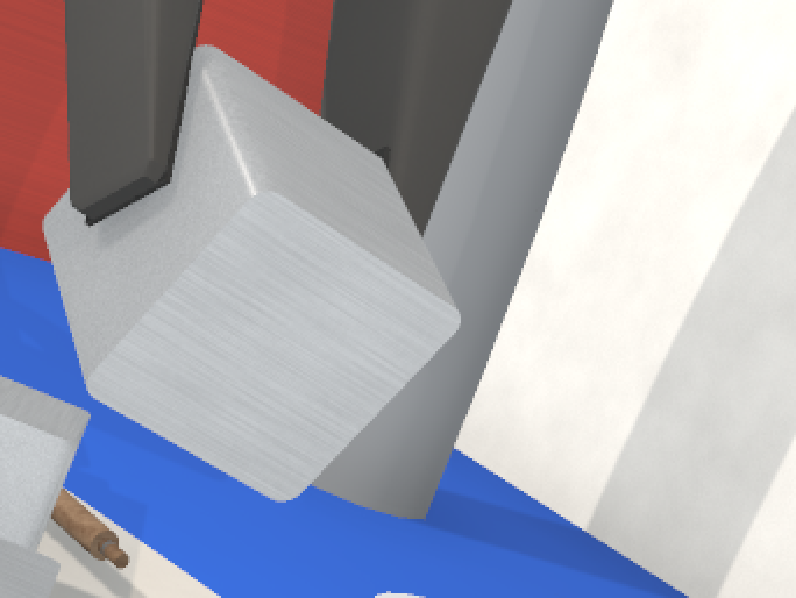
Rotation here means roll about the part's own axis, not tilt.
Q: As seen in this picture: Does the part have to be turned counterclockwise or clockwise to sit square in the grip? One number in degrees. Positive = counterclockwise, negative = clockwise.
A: -4

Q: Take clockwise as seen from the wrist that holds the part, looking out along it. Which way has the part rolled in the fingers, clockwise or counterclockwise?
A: clockwise

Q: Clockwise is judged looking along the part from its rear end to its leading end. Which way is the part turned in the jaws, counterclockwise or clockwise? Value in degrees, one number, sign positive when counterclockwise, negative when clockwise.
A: -4
